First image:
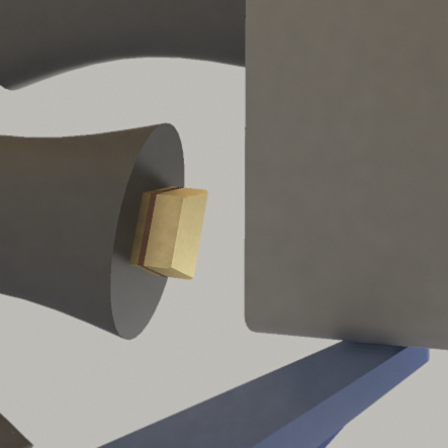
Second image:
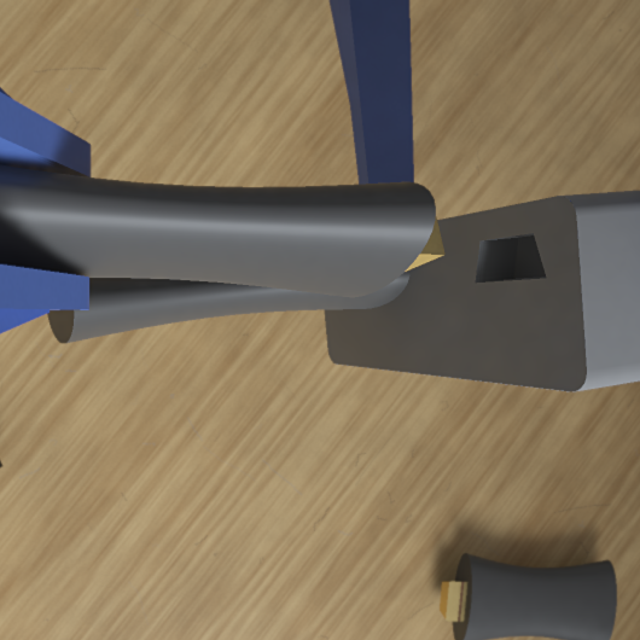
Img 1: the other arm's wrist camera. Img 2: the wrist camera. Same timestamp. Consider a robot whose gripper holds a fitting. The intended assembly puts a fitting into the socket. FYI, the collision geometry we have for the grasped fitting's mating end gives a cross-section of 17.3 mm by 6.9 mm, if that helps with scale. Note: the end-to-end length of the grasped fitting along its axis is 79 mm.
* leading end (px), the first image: (189, 233)
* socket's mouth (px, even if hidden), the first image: (279, 236)
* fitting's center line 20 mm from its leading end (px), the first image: (98, 223)
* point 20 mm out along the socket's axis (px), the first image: (192, 233)
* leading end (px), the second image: (417, 246)
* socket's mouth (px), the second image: (507, 259)
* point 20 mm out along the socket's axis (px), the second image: (406, 269)
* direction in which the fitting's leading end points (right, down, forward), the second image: [0.97, 0.01, 0.24]
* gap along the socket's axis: 17.2 mm
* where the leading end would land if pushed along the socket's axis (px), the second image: (504, 238)
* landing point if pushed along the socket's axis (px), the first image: (265, 236)

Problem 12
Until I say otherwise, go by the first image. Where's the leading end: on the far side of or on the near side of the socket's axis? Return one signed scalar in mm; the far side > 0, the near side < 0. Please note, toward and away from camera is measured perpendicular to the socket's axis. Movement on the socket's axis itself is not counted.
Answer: -3.6

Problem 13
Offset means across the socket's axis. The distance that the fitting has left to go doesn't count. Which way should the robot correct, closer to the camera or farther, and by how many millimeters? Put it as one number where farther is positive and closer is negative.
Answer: +3.6 mm

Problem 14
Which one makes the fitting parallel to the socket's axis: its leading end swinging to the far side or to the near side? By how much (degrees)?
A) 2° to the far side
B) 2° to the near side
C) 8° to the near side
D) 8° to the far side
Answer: C

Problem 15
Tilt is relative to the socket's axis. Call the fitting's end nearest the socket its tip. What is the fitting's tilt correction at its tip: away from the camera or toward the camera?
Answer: The tip needs 8° toward the camera.

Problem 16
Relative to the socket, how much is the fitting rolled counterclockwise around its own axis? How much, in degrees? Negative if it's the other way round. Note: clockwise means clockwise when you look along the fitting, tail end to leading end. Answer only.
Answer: 9

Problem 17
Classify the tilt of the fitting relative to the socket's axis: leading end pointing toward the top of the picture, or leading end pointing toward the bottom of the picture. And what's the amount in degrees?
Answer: down, 4°

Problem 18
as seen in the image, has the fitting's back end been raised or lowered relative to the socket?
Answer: it's been raised.
